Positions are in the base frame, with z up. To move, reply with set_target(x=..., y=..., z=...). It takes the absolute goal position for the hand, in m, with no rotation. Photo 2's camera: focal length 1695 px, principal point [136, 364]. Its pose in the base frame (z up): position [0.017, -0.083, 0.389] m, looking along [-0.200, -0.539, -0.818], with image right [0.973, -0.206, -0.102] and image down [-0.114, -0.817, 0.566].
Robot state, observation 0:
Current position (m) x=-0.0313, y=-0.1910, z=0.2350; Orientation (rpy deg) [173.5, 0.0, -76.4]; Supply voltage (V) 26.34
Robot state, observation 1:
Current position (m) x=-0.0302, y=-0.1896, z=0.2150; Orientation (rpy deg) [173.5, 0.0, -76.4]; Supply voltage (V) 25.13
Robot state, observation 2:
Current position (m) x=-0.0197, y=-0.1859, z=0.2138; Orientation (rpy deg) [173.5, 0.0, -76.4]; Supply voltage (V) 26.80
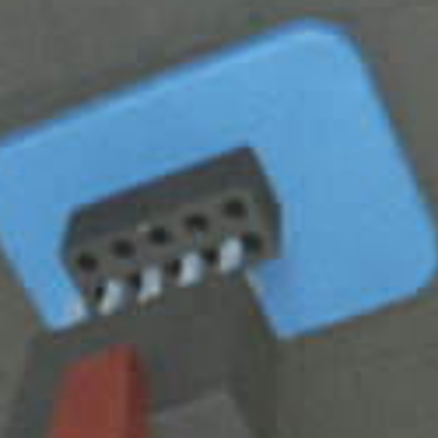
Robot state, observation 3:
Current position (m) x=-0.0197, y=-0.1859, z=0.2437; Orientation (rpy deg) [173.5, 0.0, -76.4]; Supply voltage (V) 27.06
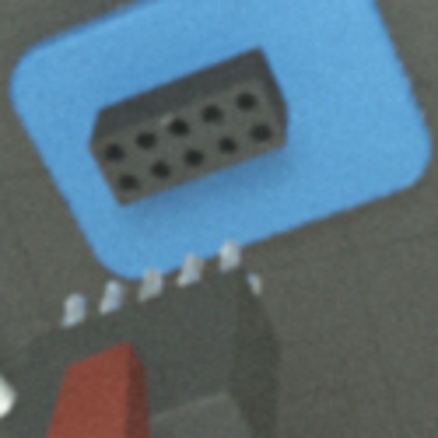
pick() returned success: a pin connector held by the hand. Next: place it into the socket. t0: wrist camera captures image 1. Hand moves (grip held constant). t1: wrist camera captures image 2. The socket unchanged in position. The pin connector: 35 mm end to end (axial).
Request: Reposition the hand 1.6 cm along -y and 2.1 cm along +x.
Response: set_target(x=0.0013, y=-0.2019, z=0.2437)
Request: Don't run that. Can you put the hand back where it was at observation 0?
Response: set_target(x=-0.0313, y=-0.1910, z=0.2350)
